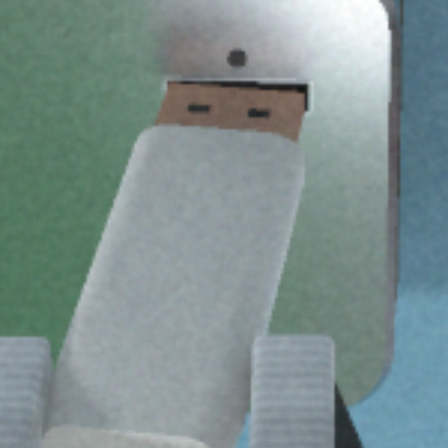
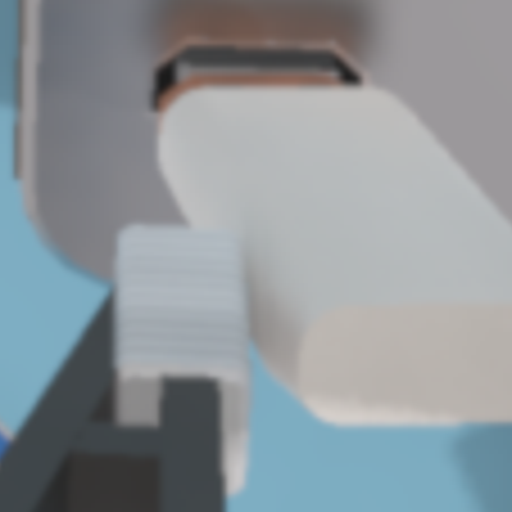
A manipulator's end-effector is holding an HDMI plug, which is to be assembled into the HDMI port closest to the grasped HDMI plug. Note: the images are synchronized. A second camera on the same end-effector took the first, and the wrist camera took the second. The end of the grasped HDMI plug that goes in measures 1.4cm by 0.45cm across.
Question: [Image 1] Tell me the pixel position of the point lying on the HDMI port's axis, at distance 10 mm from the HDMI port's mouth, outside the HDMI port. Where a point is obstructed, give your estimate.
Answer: (232, 155)

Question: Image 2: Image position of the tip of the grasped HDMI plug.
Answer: (258, 103)

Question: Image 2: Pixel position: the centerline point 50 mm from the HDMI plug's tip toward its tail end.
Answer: (437, 360)

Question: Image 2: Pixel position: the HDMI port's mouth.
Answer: (258, 81)

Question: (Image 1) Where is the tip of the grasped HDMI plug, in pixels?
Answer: (237, 104)

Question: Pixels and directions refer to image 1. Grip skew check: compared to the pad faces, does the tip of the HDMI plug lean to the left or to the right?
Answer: Right

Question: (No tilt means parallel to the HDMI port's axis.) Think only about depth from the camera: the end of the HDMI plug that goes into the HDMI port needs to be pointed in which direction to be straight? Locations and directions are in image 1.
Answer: Away from the camera

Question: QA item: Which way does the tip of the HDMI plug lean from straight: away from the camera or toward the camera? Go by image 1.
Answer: The tip leans 6.0° toward the camera.

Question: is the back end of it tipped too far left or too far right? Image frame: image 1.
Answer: left

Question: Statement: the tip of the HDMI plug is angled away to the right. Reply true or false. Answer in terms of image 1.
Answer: true

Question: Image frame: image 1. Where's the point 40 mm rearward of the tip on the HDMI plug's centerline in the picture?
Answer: (156, 373)

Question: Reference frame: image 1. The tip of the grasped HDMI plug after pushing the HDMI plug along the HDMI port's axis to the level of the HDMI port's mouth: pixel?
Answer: (238, 95)

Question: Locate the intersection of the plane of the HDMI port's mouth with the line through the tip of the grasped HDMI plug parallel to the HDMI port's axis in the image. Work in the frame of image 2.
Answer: (256, 94)

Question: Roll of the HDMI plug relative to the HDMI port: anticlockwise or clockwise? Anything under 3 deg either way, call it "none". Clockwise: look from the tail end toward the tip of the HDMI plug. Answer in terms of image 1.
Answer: none

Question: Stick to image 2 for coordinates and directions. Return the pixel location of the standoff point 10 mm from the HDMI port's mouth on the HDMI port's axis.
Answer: (268, 132)

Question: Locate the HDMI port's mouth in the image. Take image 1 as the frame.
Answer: (238, 103)

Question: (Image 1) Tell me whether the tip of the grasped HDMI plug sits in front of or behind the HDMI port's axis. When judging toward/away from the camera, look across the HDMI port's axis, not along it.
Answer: In front
